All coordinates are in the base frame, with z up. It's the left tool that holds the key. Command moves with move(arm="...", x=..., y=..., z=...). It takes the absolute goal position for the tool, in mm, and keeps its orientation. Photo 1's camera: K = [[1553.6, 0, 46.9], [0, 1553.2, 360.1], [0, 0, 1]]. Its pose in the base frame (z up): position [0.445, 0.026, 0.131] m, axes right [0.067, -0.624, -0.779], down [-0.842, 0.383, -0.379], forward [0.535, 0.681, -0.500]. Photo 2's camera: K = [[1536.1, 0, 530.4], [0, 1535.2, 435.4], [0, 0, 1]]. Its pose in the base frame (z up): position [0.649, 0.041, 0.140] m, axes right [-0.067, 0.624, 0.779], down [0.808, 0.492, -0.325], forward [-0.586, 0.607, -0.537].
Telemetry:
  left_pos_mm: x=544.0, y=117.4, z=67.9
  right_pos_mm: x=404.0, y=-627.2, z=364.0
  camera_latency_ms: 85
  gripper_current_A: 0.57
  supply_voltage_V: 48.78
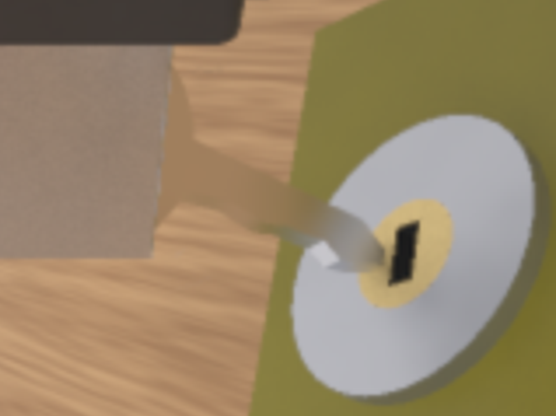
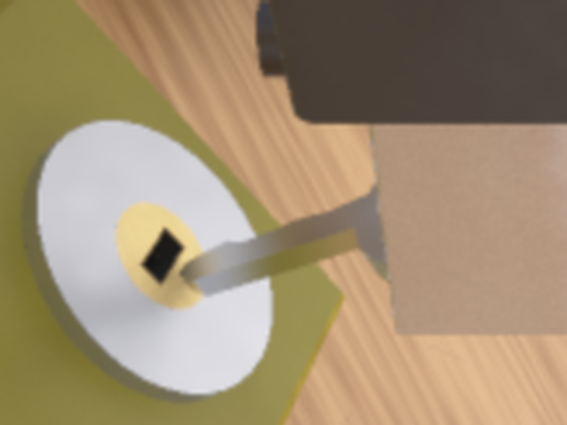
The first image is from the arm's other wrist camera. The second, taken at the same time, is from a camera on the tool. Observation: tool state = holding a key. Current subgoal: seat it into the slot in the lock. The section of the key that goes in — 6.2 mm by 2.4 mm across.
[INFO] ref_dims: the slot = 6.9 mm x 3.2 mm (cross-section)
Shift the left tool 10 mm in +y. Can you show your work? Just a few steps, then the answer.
Now at x=544.0, y=117.4, z=67.9
Move by x=0.0, y=10.0, z=0.0
x: 544.0 + 0.0 = 544.0
y: 117.4 + 10.0 = 127.4
z: 67.9 + 0.0 = 67.9
=> move(arm="left", x=544.0, y=127.4, z=67.9)
